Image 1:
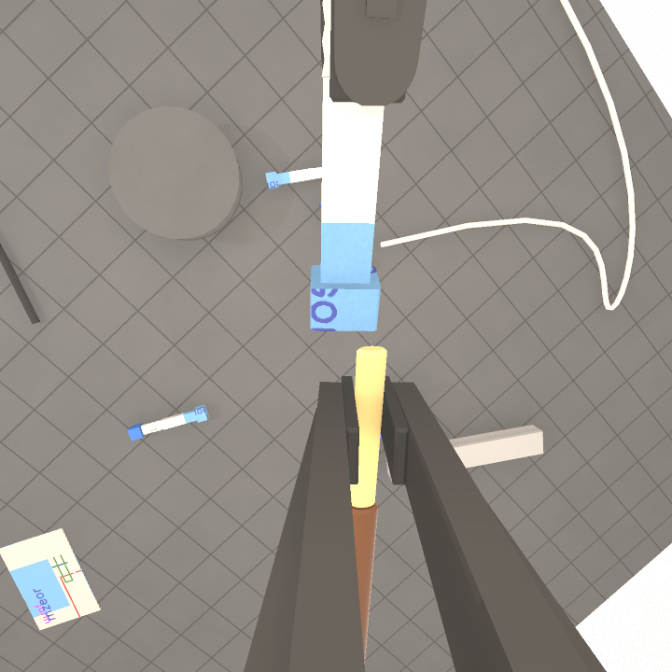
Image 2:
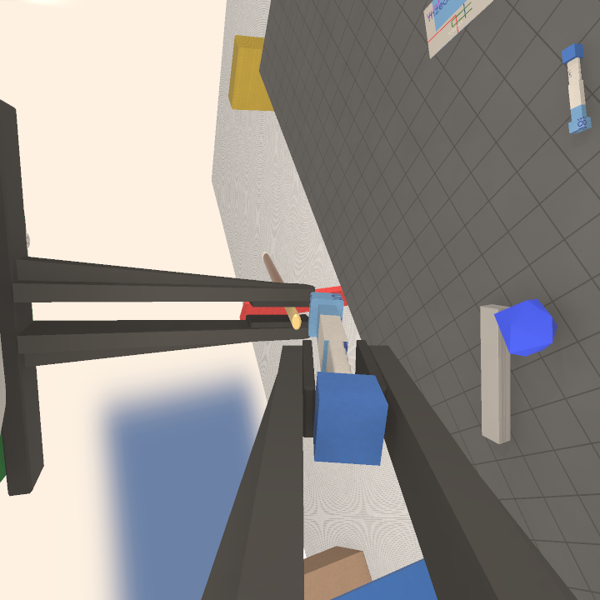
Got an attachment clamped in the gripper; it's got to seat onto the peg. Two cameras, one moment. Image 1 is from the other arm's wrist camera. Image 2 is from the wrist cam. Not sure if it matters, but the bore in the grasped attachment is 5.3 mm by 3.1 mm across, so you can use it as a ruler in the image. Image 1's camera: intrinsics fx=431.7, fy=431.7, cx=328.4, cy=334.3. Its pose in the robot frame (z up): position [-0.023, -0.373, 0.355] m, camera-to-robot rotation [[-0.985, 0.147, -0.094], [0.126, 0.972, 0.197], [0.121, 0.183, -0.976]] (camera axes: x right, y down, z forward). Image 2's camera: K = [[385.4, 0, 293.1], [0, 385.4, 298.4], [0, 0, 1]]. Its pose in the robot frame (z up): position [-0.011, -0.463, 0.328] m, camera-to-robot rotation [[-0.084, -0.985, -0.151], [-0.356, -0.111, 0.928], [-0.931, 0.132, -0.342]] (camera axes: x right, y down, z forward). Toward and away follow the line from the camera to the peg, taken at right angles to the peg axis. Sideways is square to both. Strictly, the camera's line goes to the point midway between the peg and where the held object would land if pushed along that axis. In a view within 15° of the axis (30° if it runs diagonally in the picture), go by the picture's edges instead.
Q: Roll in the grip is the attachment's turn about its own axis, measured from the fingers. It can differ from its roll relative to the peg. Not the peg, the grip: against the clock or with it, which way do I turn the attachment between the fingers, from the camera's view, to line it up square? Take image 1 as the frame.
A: against
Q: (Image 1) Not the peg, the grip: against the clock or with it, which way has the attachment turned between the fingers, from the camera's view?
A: with
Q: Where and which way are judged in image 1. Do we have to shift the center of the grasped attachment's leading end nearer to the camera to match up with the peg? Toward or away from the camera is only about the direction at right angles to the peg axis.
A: yes
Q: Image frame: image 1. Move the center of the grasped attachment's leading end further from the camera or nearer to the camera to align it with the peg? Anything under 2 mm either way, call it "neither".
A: nearer
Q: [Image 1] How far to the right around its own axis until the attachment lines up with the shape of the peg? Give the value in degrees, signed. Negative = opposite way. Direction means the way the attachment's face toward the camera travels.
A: 4
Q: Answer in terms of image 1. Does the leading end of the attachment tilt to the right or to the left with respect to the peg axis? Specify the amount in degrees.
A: 1° left
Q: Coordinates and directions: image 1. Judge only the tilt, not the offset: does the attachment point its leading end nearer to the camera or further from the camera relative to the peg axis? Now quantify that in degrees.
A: 9° further
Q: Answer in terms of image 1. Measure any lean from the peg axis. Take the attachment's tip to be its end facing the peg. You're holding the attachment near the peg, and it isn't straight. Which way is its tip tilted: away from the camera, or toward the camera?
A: away
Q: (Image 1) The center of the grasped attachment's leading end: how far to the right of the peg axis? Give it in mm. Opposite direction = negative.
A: -5.2
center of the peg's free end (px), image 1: (372, 348)
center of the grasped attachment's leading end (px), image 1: (342, 318)
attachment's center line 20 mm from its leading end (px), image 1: (347, 204)
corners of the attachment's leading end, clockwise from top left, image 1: (311, 305), (372, 306), (377, 332), (310, 331)
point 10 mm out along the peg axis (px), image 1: (375, 289)
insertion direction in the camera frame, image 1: [-0.02, 0.91, 0.41]
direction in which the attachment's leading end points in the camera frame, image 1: [-0.02, 0.84, 0.55]
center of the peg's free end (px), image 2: (296, 322)
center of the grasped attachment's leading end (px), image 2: (324, 310)
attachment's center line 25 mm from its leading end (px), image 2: (330, 339)
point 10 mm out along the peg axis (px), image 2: (302, 333)
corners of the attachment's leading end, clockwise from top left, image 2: (310, 291), (341, 293), (337, 329), (307, 327)
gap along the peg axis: 2.1 mm
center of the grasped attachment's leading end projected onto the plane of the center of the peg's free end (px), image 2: (322, 308)
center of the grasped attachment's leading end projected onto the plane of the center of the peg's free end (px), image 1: (342, 329)
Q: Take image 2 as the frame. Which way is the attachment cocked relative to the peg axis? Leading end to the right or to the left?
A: right
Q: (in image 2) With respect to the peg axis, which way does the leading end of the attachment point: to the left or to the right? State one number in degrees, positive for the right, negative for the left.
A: 8
